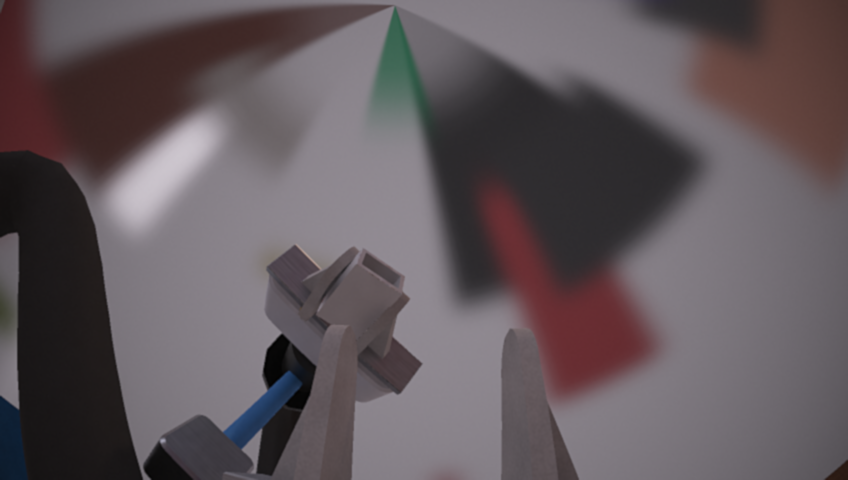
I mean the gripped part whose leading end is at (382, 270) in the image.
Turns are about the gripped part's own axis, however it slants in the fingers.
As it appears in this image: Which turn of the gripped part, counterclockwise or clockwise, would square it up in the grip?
clockwise
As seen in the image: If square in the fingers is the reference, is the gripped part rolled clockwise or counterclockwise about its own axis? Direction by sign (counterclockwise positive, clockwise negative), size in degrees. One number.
17.6
